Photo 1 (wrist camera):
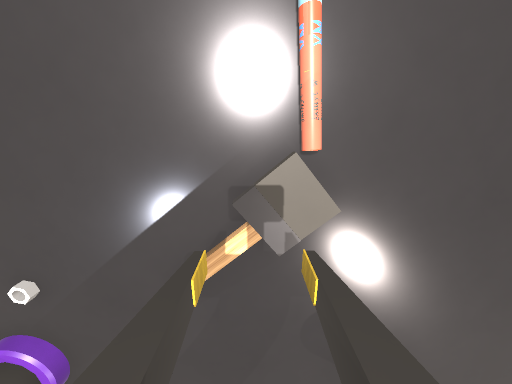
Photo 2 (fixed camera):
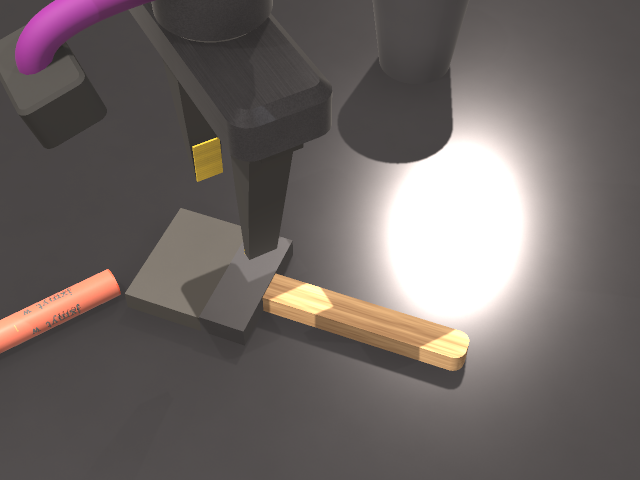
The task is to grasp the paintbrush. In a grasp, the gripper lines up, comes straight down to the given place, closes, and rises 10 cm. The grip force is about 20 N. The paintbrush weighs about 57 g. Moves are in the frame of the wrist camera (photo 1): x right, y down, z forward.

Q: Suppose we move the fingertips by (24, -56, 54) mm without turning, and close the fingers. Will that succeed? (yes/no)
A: no
